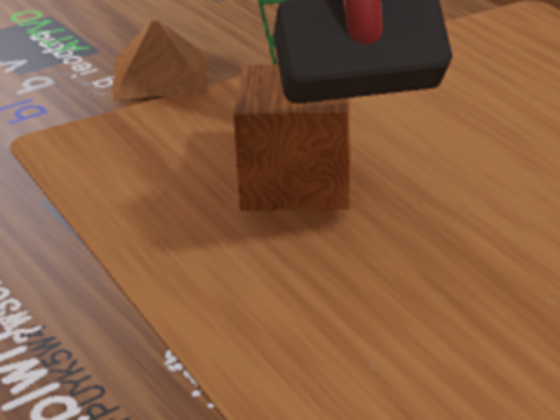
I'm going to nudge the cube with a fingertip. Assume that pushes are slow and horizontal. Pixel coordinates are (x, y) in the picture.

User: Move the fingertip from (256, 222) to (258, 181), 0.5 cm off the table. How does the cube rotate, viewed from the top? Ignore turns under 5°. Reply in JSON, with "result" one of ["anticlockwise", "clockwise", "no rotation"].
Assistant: {"result": "clockwise"}
